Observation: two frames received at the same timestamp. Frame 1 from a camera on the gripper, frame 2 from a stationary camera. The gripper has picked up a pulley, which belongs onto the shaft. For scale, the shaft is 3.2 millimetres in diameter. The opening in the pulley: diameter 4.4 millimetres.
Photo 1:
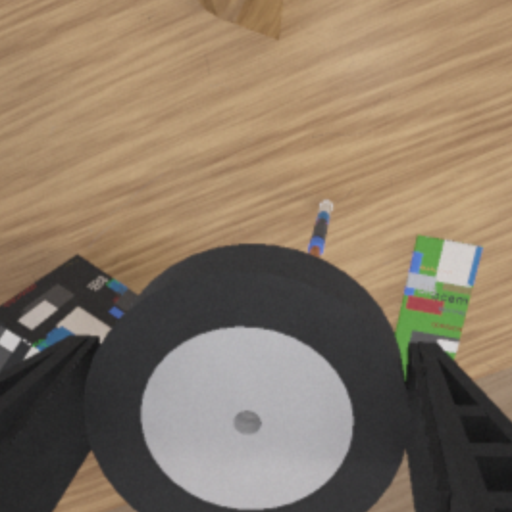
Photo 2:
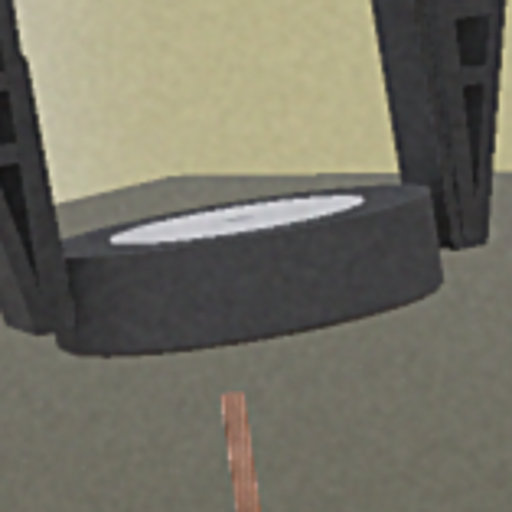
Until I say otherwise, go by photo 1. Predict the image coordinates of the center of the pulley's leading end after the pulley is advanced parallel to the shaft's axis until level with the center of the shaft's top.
(267, 352)
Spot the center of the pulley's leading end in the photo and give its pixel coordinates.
(259, 377)
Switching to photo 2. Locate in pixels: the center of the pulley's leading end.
(254, 315)
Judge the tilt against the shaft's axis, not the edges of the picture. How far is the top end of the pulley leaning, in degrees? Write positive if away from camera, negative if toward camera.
+2°
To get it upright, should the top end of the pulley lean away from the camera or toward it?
toward
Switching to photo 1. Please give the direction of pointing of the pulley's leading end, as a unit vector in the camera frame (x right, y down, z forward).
[0.00, -0.28, 0.96]
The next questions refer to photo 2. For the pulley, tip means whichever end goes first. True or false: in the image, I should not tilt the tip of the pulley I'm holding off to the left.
False
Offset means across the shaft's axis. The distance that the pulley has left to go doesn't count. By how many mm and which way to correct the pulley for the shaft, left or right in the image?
4.3 mm left
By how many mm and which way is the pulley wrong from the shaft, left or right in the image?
4.3 mm right
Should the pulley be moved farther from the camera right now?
No
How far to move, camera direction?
2.3 mm toward the camera.
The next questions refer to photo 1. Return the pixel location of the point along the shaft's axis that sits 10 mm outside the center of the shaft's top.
(285, 373)
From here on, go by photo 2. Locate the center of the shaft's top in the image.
(232, 393)
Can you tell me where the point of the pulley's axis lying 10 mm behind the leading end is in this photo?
(242, 243)
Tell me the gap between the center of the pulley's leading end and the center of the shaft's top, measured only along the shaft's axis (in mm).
9.7 mm
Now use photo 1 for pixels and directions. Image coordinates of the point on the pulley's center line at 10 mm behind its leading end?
(250, 410)
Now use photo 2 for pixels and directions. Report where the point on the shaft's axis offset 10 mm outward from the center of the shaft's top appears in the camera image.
(221, 321)
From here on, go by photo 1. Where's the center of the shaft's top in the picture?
(292, 348)
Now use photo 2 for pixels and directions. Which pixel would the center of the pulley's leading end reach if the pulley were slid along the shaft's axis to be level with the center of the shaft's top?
(264, 385)
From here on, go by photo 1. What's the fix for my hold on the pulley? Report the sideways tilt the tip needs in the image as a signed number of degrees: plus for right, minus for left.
2°
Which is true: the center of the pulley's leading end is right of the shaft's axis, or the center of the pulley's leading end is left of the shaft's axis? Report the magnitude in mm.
left, 4.4 mm
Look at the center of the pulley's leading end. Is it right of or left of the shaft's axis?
left
